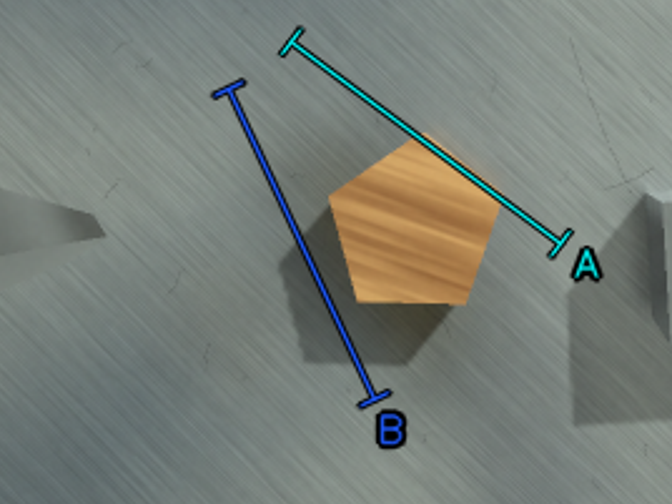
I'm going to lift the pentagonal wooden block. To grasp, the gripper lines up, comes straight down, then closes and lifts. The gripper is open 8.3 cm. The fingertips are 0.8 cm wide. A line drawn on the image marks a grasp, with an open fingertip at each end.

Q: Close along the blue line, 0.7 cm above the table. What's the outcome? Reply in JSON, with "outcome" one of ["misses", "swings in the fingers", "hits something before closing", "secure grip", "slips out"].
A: {"outcome": "misses"}
